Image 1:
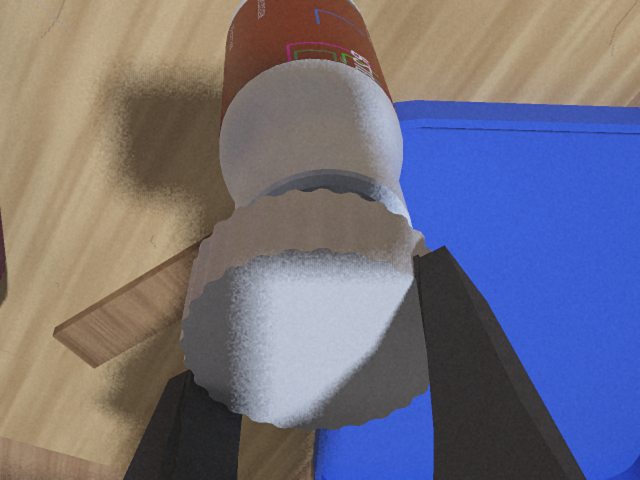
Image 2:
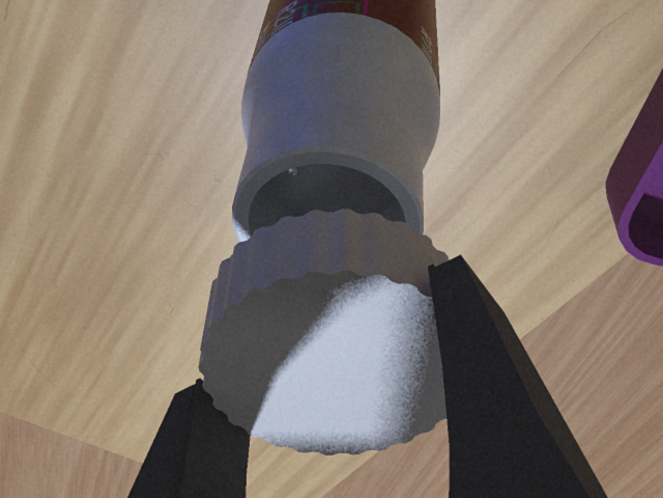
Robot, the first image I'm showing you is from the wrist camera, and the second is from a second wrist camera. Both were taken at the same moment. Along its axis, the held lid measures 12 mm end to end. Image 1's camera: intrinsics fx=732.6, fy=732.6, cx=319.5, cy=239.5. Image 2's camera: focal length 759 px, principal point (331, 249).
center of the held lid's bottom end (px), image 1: (315, 288)
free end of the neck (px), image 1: (324, 248)
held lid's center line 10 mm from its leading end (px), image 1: (314, 339)
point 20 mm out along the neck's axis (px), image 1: (335, 333)
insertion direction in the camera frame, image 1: [-0.08, -0.60, 0.80]
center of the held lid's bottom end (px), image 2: (336, 309)
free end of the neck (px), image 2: (326, 227)
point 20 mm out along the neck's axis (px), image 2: (314, 326)
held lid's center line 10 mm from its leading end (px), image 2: (336, 363)
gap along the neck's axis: 14 mm
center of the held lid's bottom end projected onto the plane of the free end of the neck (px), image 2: (342, 244)
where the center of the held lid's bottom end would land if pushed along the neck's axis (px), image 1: (309, 232)

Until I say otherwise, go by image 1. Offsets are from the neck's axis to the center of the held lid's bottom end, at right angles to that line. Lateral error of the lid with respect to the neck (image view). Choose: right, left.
Left

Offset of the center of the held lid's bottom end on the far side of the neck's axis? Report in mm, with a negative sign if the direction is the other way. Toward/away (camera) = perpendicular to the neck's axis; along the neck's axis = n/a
-3

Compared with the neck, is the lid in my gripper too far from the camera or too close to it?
It's too close to the camera.

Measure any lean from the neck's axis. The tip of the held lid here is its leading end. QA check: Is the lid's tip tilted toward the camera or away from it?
The tip is tilted 3° toward the camera.

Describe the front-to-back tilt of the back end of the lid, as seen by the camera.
Leaning away from the camera

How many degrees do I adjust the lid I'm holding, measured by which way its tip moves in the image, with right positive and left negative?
-5°

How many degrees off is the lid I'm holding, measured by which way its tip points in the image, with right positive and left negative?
5°
